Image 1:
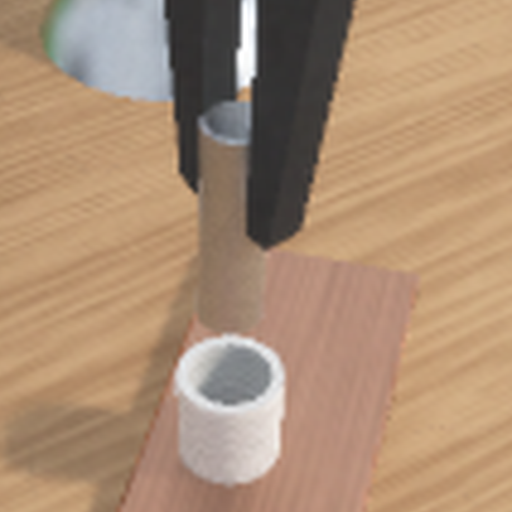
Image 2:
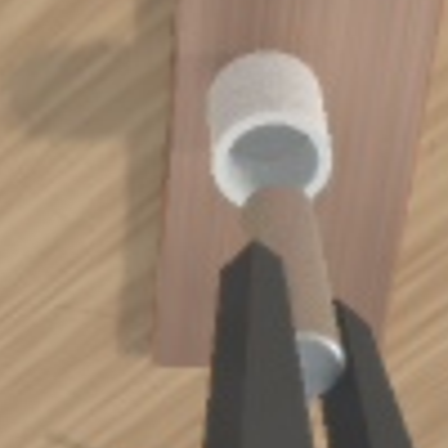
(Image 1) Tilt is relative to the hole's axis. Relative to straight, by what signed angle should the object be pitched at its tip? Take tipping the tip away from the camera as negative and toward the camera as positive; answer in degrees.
-1.9°
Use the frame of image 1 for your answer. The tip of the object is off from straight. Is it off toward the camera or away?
toward
